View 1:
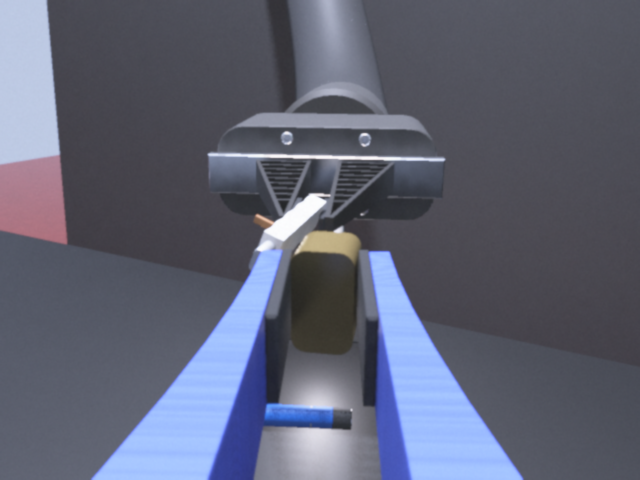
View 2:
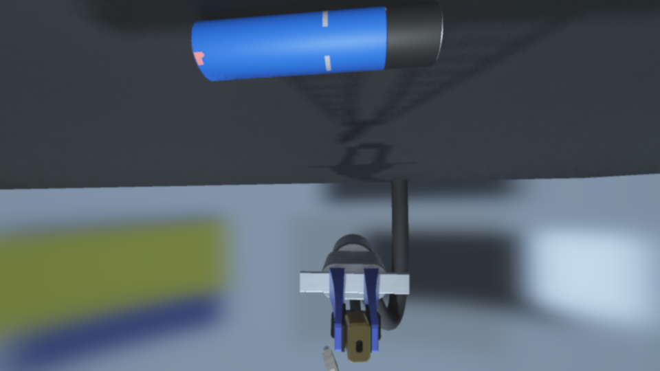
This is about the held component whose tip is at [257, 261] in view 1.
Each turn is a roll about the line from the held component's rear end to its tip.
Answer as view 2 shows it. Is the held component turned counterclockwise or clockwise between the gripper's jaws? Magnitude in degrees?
22 degrees counterclockwise
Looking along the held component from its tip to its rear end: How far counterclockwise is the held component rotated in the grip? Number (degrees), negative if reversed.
-22
